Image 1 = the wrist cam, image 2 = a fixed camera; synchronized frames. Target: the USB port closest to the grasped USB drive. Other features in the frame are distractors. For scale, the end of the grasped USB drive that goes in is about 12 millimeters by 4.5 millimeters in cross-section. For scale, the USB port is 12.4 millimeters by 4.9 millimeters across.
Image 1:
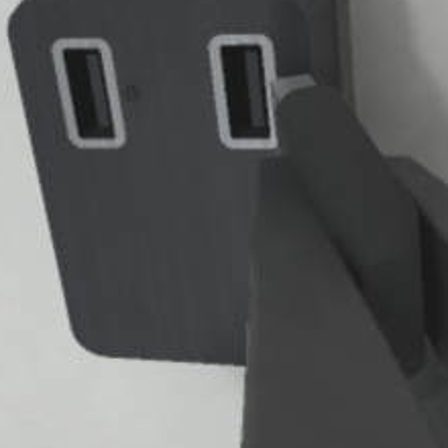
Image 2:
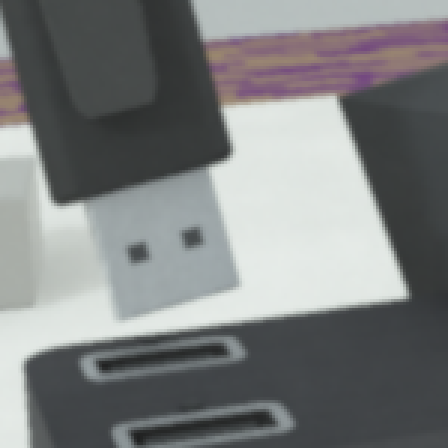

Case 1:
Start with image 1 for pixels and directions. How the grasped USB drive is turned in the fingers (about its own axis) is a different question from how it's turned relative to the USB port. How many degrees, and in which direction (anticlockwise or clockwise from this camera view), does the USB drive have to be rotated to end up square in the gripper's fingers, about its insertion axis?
8.9°, clockwise
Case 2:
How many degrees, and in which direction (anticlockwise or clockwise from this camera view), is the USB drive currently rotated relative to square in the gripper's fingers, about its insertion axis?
8.9°, anticlockwise
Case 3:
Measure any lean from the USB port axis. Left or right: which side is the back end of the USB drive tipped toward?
Right
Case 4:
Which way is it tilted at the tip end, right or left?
left
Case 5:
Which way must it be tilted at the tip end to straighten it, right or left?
right
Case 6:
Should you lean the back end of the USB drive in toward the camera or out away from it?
away
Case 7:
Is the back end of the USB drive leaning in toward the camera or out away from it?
toward
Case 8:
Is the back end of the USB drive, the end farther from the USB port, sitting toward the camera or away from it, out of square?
Toward the camera
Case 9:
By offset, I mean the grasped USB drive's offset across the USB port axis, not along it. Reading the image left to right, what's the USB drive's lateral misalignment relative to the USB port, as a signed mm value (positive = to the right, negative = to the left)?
+6 mm
